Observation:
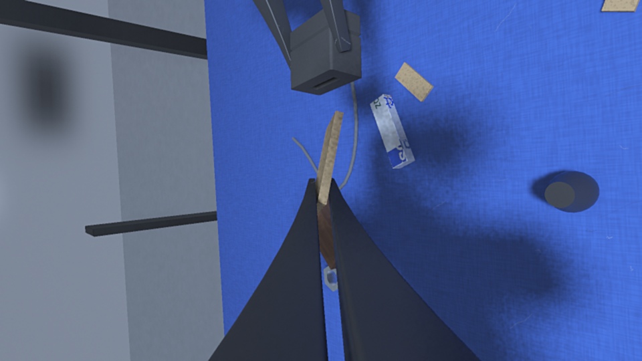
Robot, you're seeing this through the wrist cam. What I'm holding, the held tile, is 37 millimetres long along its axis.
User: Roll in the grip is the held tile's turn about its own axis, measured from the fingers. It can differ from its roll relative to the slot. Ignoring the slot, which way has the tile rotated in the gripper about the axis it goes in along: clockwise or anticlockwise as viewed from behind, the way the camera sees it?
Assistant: clockwise
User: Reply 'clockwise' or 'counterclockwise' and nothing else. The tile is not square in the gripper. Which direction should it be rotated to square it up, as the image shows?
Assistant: counterclockwise
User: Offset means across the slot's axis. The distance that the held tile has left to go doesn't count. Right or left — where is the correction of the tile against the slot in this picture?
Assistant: Left
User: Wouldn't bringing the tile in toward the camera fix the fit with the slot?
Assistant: No
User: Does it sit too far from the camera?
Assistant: No.
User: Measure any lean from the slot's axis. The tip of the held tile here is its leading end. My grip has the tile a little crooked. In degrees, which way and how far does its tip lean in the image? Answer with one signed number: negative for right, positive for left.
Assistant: -11°
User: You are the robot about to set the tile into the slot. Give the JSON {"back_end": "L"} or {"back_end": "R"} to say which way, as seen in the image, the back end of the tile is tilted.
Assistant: {"back_end": "L"}
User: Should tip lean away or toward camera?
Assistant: toward
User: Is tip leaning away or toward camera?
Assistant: away
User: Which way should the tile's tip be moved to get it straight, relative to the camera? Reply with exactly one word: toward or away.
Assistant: toward
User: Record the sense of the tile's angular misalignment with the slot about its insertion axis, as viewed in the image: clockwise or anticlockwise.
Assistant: anticlockwise
